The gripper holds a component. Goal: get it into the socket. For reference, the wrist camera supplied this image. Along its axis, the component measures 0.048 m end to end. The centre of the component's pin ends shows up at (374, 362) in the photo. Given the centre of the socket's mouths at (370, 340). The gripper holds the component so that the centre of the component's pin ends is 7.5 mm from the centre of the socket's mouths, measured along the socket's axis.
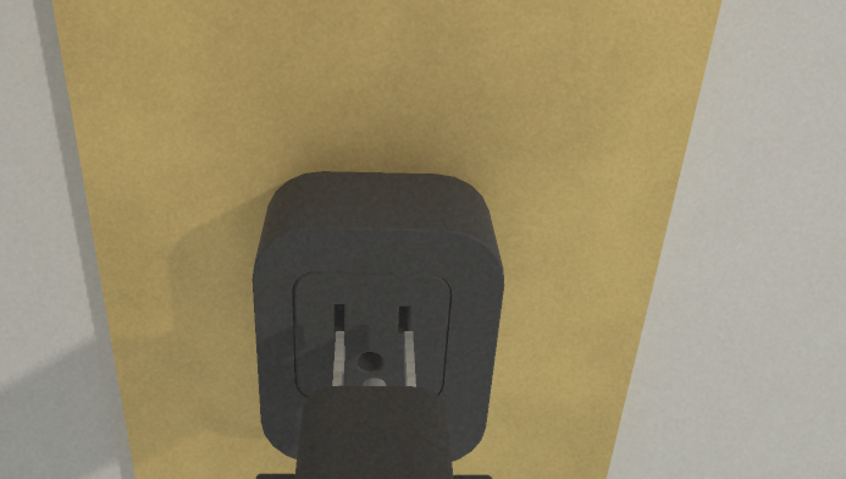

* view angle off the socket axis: 40.4°
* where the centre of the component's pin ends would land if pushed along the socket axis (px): (374, 336)
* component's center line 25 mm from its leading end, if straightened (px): (374, 468)
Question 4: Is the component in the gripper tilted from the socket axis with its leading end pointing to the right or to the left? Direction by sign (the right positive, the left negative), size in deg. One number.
0.0
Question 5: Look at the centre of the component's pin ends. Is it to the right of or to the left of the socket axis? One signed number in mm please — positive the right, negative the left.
1
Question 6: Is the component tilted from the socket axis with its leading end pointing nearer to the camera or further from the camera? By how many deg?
nearer, 2.1°
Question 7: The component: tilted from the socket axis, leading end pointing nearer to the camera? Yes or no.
yes
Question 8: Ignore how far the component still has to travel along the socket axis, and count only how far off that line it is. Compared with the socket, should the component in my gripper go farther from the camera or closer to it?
It should go farther from the camera.
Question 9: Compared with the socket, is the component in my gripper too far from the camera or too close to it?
It's too close to the camera.
